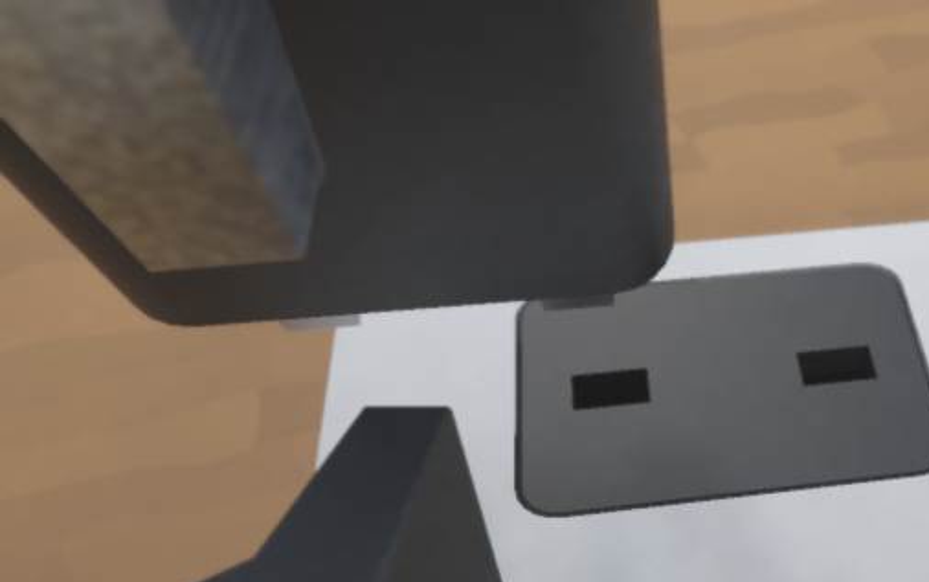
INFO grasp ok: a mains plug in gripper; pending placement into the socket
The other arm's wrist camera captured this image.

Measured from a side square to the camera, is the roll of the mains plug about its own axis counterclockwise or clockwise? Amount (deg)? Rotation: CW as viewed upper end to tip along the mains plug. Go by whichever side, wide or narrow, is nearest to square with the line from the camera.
18 degrees clockwise
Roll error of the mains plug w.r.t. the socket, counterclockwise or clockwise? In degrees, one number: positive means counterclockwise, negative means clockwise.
0
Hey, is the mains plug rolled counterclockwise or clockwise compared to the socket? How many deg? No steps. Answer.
0 degrees
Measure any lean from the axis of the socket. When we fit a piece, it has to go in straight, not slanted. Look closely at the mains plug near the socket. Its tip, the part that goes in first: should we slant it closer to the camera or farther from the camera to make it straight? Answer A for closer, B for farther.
A
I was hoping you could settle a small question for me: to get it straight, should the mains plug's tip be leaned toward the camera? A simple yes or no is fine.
Yes
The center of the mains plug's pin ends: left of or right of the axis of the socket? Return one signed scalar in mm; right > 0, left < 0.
-23
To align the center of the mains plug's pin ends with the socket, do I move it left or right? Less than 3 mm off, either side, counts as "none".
Right
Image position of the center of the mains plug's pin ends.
[453, 300]
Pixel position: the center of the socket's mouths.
[724, 377]
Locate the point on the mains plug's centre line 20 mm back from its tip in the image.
[397, 177]
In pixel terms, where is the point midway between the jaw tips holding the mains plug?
[294, 39]
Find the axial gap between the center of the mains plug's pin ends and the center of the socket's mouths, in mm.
10
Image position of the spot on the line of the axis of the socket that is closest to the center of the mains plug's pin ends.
[717, 291]
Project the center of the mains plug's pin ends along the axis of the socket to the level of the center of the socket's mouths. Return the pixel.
[477, 386]
